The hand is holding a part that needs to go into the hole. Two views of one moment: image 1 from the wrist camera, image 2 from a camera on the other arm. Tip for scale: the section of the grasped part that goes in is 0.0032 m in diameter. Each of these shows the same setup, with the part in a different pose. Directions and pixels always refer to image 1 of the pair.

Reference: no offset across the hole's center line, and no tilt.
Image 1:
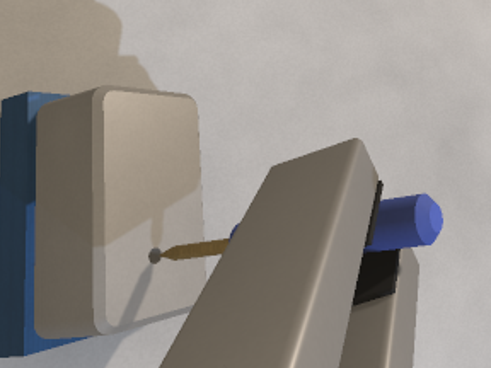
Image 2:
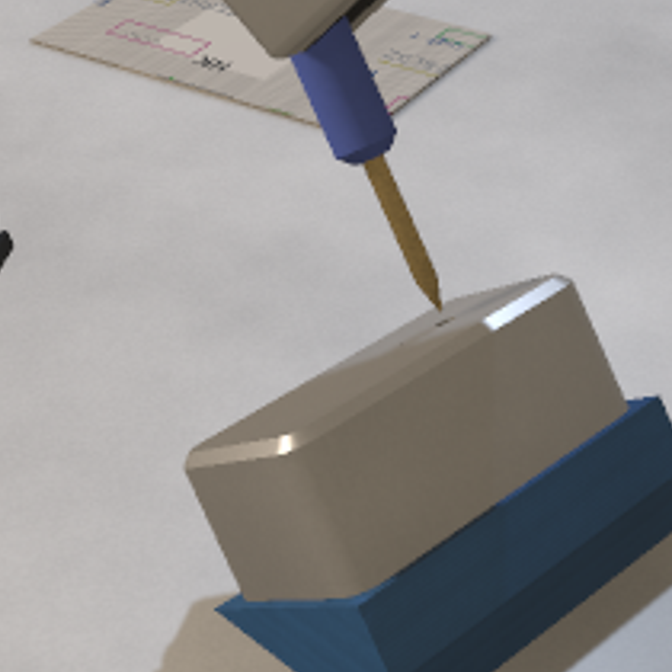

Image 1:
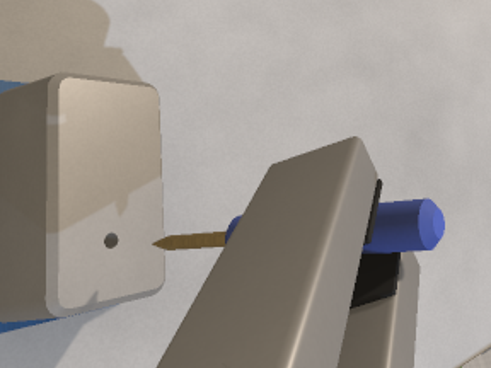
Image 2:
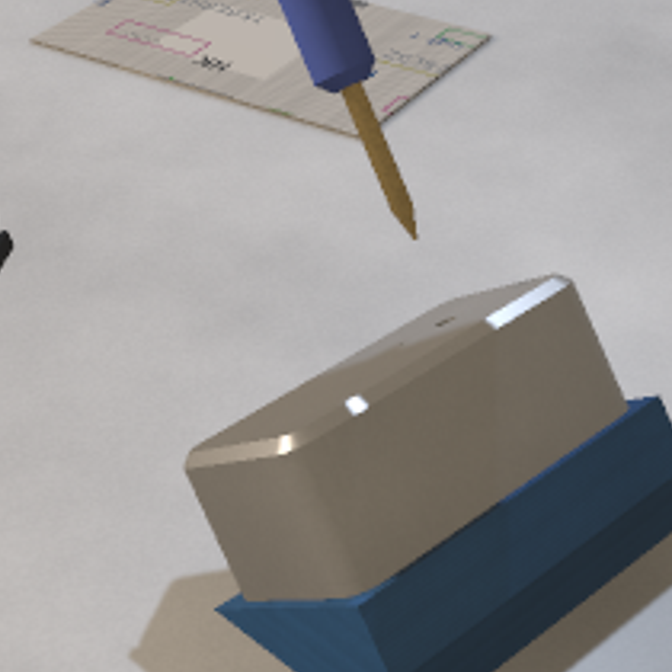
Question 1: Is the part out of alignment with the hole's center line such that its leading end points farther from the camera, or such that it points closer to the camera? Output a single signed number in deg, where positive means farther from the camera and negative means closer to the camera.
-2
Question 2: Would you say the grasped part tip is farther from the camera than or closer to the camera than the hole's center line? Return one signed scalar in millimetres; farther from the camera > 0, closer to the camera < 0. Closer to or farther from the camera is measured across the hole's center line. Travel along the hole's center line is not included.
1.4
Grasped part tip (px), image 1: [152, 244]
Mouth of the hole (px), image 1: [111, 240]
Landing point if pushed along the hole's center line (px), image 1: [116, 249]

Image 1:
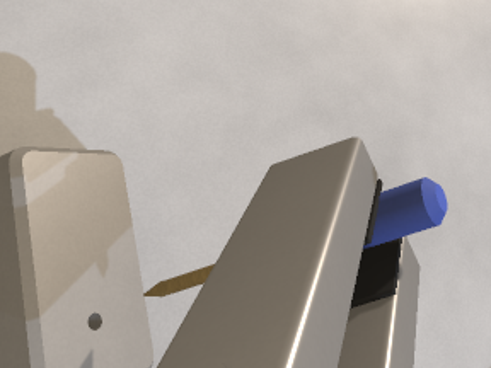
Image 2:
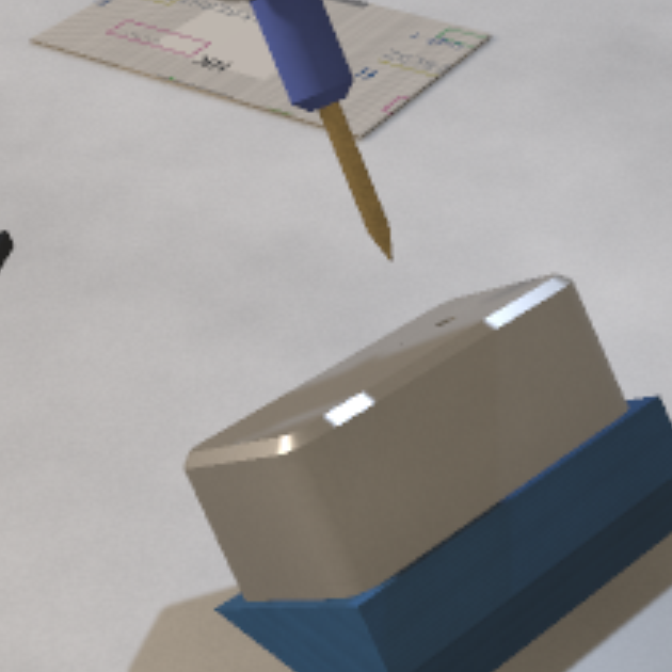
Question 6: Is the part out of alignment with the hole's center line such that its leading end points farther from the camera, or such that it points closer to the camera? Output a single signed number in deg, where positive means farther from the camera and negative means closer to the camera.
1
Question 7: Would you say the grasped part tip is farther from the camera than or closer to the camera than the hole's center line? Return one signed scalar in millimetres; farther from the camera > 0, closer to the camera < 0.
3.1
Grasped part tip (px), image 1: [144, 294]
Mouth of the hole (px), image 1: [95, 321]
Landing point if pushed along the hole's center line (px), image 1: [104, 309]

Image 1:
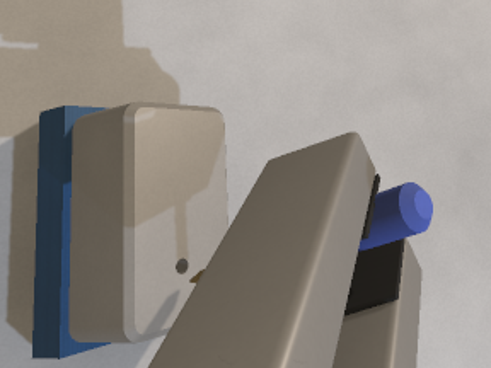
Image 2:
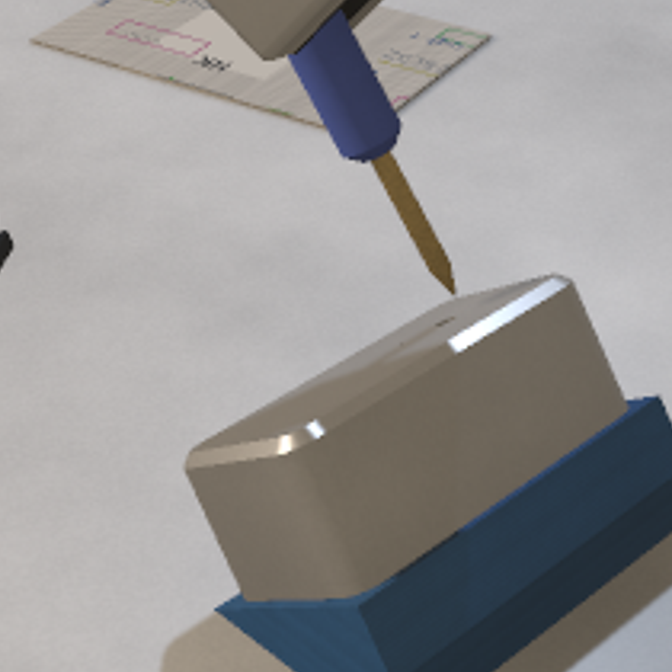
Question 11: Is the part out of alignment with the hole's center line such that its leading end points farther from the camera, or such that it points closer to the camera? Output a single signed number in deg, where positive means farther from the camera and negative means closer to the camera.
7
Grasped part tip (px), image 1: [190, 281]
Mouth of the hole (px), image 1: [182, 266]
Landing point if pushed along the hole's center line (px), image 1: [182, 281]
